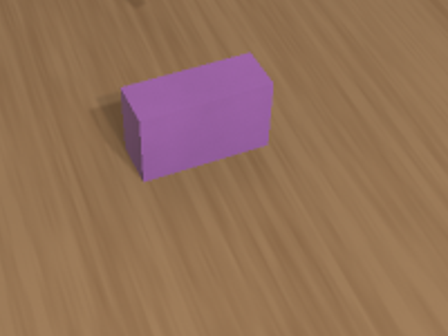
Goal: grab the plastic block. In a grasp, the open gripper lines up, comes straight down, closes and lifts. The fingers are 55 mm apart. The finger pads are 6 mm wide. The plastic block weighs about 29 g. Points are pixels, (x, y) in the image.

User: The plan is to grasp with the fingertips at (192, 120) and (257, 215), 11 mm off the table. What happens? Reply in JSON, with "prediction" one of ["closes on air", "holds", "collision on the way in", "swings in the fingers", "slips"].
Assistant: {"prediction": "collision on the way in"}
